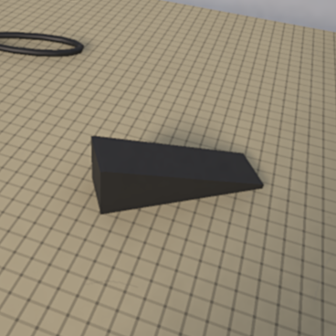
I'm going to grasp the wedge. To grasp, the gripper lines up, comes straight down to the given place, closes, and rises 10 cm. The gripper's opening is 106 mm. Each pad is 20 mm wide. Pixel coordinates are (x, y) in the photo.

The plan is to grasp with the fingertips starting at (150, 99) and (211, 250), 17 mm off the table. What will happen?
It's held firmly, and lifts cleanly.
